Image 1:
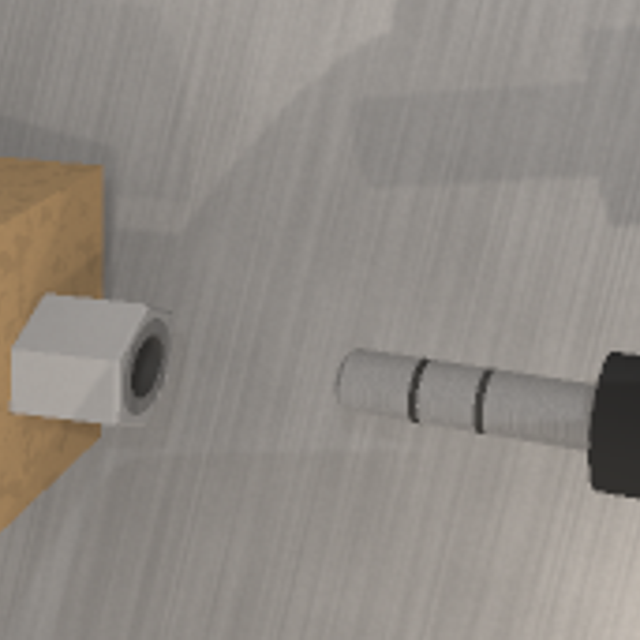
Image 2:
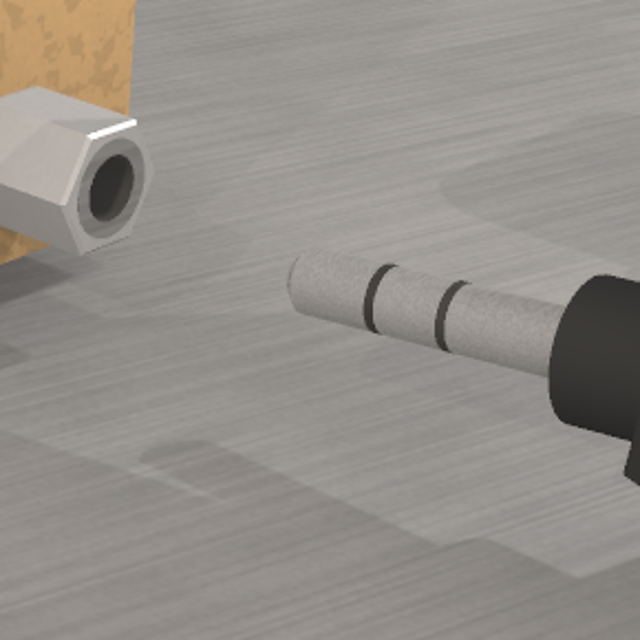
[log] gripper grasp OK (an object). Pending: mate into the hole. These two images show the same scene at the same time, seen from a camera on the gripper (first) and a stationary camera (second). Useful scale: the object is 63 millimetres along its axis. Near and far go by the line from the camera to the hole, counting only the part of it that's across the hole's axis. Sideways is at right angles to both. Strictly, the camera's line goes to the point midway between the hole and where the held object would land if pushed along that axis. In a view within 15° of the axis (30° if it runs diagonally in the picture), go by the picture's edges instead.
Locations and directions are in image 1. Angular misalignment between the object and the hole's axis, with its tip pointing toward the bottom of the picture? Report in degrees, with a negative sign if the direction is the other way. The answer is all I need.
-2

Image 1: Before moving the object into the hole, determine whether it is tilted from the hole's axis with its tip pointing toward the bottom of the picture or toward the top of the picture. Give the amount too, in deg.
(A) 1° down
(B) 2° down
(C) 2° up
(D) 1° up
C

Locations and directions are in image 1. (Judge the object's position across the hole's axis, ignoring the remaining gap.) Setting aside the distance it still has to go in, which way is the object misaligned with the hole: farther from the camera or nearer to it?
Farther

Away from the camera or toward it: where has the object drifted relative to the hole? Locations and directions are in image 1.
Away from it

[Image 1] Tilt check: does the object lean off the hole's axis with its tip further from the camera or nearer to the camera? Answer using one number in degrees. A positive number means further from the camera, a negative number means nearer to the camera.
5

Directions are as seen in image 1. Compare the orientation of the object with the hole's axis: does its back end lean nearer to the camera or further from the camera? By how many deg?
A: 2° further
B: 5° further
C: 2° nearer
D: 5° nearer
D

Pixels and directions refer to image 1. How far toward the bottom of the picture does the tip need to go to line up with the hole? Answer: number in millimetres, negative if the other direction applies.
1.1
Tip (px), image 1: [344, 378]
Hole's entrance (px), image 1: [147, 366]
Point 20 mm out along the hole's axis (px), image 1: [314, 385]
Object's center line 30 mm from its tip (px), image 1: [605, 419]
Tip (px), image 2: [301, 277]
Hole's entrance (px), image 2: [111, 188]
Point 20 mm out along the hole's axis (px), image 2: [279, 248]
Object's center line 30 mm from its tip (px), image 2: [588, 350]
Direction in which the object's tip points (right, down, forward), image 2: [-0.80, -0.25, 0.55]
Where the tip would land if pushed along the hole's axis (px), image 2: [110, 209]
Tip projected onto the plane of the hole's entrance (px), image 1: [156, 356]
